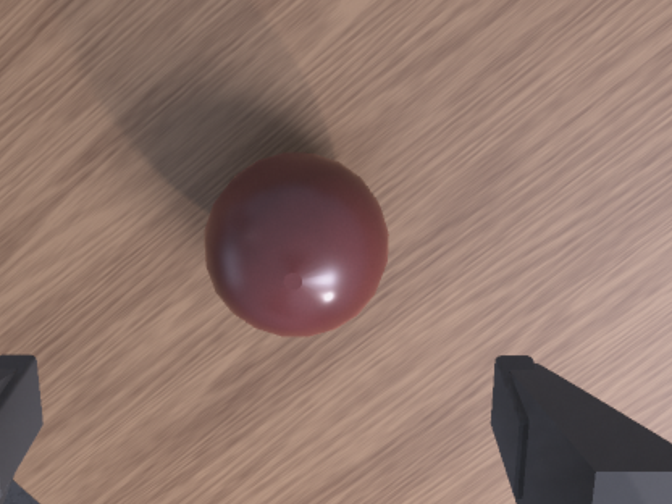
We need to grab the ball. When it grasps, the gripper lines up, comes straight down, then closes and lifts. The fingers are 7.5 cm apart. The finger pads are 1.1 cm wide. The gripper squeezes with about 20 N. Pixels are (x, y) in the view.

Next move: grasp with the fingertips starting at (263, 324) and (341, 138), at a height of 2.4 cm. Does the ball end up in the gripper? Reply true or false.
true
